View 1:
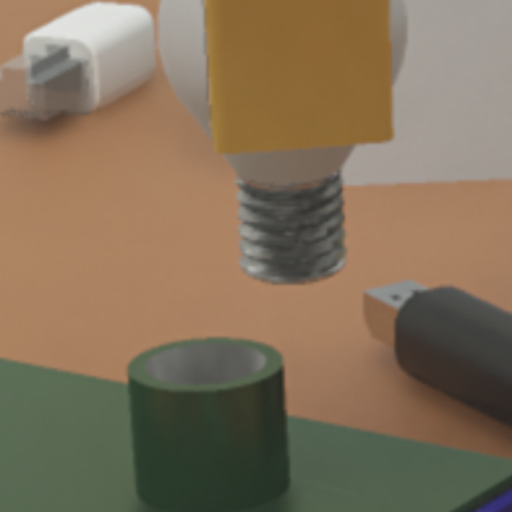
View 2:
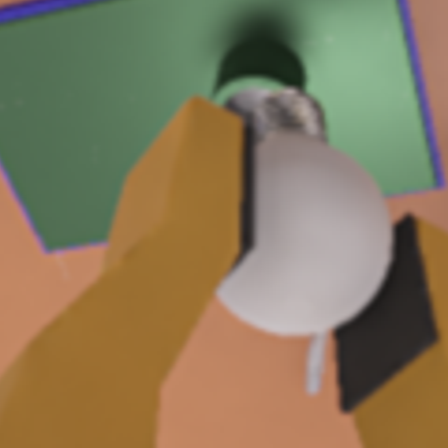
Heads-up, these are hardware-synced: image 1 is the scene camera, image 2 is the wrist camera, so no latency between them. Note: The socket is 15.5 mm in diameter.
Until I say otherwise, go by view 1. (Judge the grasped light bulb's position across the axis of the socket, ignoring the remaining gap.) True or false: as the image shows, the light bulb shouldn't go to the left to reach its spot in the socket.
False
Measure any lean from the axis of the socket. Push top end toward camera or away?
away
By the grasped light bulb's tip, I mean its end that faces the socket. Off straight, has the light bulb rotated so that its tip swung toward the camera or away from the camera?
Away from the camera
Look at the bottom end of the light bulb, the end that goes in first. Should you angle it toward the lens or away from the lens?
toward
